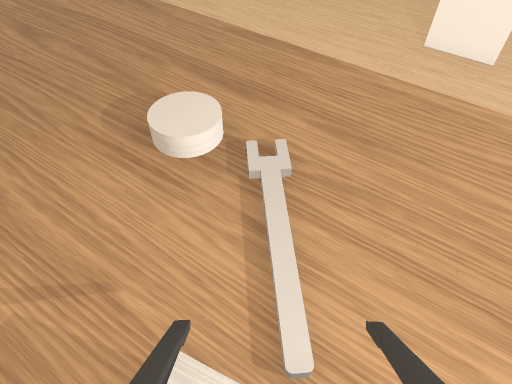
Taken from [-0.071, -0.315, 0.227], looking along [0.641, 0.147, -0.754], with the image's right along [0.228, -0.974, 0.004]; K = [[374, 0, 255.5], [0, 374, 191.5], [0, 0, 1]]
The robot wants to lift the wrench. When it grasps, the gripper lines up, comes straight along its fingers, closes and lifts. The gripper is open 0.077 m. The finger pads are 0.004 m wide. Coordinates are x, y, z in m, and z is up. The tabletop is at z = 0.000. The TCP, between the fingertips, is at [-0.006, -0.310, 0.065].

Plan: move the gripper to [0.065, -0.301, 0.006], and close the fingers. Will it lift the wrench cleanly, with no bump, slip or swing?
Yes.

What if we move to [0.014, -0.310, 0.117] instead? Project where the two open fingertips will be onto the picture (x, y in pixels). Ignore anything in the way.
[191, 215] and [400, 216]

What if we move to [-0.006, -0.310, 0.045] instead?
[195, 340] and [356, 341]

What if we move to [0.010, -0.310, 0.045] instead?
[206, 310] and [358, 311]

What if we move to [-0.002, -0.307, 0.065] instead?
[186, 314] and [358, 315]
